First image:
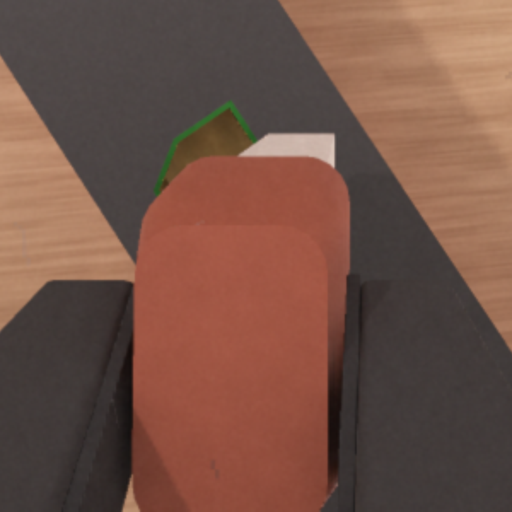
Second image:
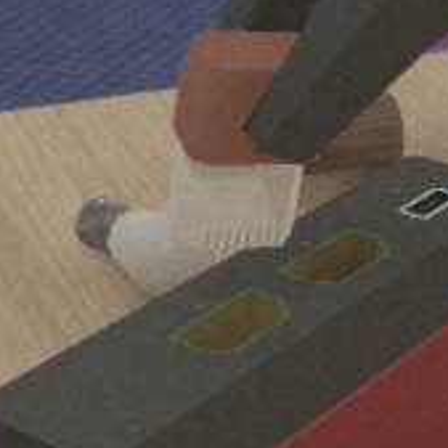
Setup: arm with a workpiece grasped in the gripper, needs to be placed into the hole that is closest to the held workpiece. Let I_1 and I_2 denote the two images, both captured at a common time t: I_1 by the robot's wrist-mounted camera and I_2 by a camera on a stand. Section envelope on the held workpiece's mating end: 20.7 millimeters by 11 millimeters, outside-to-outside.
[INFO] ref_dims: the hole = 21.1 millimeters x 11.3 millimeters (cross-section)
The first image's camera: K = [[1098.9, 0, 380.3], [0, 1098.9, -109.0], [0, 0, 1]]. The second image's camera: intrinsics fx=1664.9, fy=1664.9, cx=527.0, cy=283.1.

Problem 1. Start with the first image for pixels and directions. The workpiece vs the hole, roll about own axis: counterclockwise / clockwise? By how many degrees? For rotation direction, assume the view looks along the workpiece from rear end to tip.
33.9 deg clockwise
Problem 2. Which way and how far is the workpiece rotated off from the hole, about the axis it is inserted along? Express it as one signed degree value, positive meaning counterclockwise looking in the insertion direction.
-33.9°
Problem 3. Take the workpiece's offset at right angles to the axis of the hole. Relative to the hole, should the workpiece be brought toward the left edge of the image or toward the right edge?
It should be brought toward the left edge.
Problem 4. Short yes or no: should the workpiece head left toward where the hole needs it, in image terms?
Yes
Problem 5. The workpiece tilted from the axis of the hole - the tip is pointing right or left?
Right
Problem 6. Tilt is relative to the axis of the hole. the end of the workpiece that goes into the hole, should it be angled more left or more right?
left
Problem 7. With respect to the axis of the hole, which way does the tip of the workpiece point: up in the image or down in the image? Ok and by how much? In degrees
7.0 deg up
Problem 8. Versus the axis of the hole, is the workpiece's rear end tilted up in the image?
No
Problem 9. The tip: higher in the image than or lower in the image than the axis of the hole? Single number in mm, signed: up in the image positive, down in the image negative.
-1
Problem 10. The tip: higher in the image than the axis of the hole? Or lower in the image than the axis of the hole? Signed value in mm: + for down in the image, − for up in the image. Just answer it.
1
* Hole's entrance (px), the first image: (238, 214)
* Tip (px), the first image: (279, 239)
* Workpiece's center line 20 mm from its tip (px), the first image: (256, 304)
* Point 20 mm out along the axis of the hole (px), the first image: (244, 239)
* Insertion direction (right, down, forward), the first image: [-0.16, 0.17, 0.97]
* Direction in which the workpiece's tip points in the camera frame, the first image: [0.00, 0.05, 1.00]
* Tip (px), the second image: (232, 230)
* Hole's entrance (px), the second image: (236, 322)
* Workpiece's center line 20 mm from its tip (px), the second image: (248, 131)
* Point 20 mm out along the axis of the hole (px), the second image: (233, 220)
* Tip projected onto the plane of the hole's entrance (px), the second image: (234, 312)
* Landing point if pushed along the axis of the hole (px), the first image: (269, 219)
